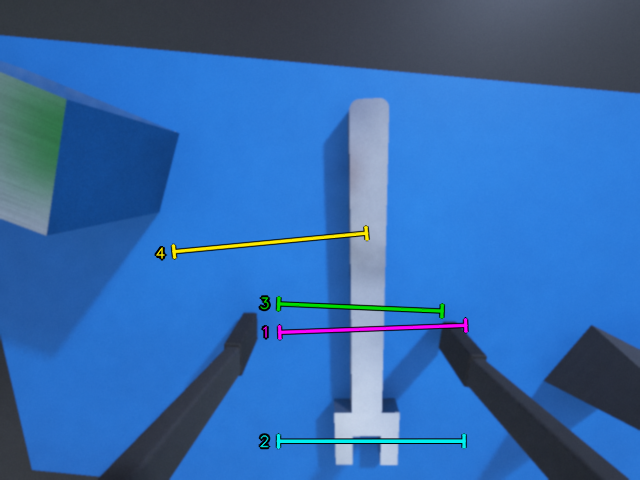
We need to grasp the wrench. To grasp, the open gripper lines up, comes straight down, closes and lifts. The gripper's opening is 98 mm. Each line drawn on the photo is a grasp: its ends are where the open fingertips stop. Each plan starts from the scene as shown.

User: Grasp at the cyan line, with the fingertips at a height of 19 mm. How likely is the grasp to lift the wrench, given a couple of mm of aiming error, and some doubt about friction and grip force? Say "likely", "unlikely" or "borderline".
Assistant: unlikely

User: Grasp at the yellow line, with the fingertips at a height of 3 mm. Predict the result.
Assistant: A finger hits the wrench on the way in.
